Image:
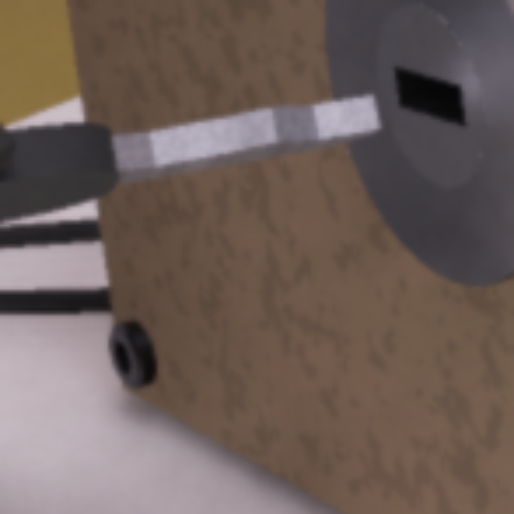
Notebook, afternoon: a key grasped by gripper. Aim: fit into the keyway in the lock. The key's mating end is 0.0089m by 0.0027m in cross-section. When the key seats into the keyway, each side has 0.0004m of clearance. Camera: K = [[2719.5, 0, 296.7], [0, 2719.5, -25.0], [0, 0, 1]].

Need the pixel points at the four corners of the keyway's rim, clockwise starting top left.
[394, 65], [462, 85], [467, 127], [399, 106]
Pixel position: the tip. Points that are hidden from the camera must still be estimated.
[374, 115]
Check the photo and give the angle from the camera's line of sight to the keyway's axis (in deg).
59
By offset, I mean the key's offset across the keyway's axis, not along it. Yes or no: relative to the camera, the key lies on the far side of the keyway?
Yes
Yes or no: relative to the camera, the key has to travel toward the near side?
Yes
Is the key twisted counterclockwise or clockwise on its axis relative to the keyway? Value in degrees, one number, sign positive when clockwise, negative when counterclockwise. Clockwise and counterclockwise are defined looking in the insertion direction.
-24
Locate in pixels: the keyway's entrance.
[430, 96]
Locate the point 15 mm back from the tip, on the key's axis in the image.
[188, 147]
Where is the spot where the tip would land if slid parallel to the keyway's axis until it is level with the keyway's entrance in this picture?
[413, 103]
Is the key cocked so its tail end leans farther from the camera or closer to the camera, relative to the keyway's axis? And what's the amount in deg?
19 deg farther
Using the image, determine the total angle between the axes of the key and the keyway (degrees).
20
